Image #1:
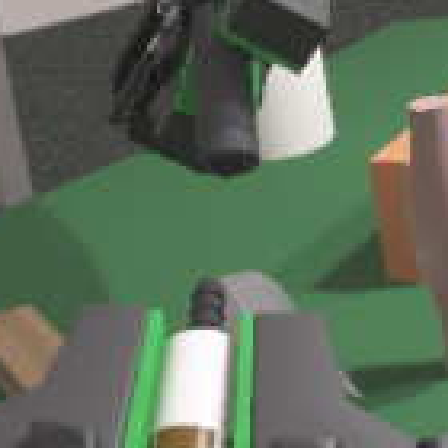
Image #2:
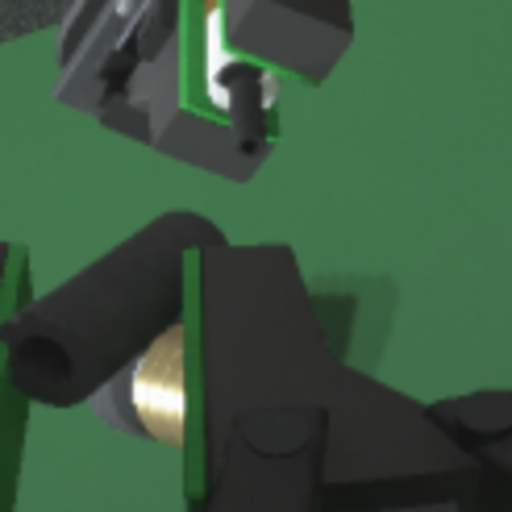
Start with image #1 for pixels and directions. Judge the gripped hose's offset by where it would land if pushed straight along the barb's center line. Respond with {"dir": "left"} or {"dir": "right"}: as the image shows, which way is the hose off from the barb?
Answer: {"dir": "right"}
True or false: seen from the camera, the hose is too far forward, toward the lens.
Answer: True
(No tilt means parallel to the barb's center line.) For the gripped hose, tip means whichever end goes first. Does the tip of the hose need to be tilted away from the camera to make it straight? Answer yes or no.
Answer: no
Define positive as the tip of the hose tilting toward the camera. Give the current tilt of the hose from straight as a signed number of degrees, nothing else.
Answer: -29
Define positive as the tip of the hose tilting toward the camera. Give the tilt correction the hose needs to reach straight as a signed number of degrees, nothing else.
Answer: 29
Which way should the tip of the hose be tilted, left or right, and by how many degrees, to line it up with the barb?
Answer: Left, 9 degrees
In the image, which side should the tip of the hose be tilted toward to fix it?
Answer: Left
